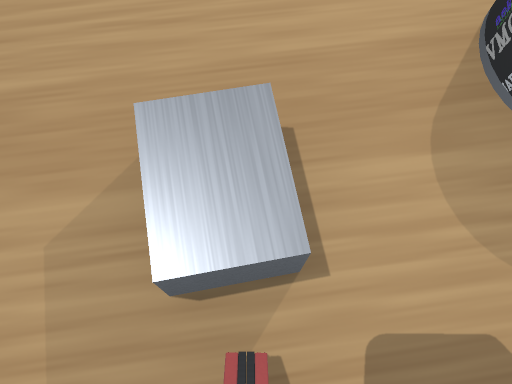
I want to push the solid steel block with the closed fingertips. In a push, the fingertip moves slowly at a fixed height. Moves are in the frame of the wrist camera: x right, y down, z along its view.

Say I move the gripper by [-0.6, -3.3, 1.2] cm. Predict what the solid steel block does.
It slides along with almost no turn.

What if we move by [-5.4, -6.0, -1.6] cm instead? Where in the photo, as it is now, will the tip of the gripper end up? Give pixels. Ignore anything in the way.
[32, 155]

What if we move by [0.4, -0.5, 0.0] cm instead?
[261, 350]
